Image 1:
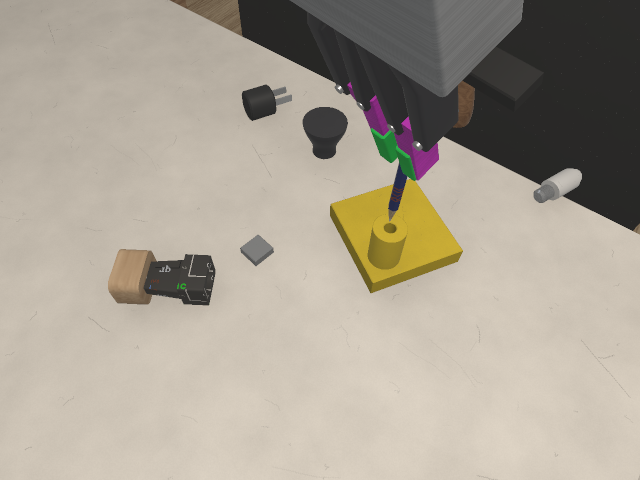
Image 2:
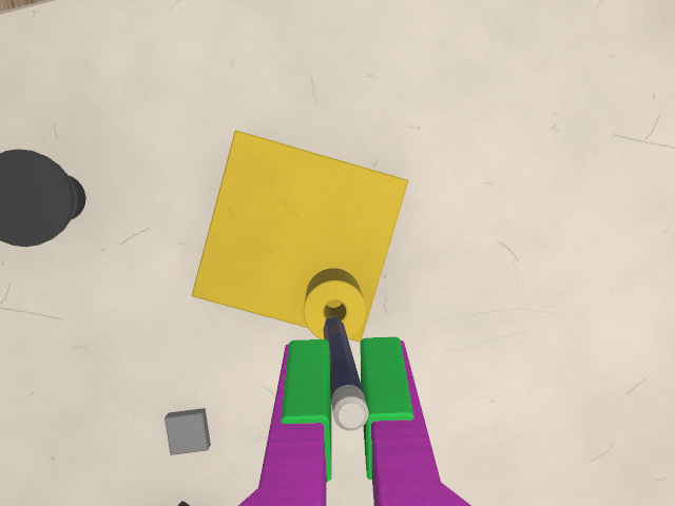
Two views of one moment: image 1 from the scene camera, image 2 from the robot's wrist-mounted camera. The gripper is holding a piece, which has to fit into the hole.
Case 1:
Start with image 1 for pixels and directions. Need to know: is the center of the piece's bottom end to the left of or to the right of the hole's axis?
left
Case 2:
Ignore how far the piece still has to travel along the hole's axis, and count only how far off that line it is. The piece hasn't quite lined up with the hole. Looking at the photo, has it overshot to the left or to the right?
It has overshot to the left.
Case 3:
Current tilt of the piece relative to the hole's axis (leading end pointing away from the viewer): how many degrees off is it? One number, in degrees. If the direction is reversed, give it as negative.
1
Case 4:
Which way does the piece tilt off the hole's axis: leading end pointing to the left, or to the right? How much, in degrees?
1° left
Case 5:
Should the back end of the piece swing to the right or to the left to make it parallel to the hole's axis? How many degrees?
1° left
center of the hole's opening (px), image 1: (390, 227)
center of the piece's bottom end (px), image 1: (389, 221)
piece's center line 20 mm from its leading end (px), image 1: (394, 202)
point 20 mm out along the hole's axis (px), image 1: (394, 208)
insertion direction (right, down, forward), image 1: [-0.01, 0.56, 0.83]
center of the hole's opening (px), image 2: (335, 311)
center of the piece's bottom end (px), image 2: (331, 316)
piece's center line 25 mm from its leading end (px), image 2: (334, 334)
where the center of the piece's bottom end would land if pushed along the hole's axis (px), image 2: (331, 313)
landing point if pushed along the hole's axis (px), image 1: (388, 226)
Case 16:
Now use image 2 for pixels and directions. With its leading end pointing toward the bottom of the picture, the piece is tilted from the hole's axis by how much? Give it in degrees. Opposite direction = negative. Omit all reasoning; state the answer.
0
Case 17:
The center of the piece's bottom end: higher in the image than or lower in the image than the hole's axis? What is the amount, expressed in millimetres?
0.5 mm lower
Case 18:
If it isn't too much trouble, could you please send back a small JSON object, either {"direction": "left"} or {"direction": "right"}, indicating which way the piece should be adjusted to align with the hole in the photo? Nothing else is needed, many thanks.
{"direction": "right"}
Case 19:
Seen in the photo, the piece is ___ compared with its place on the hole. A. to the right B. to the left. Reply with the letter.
B
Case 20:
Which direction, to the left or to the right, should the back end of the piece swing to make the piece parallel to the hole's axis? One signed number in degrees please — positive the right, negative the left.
-2
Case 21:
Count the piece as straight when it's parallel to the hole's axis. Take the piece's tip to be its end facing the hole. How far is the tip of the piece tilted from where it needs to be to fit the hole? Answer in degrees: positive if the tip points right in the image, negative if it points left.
-2°
